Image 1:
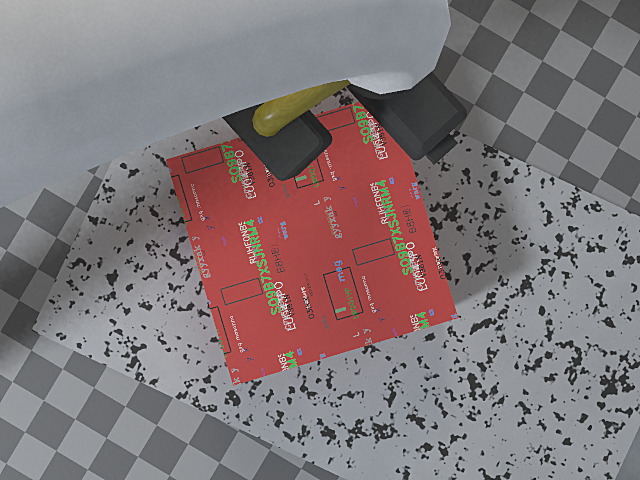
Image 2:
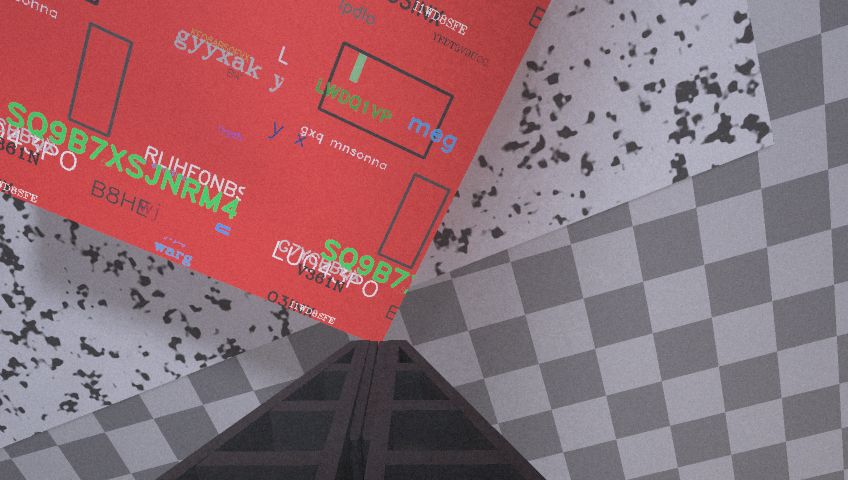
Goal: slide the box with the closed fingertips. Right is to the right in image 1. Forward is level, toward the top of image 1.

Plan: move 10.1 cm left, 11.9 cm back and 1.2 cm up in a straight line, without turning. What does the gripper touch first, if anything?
Nothing
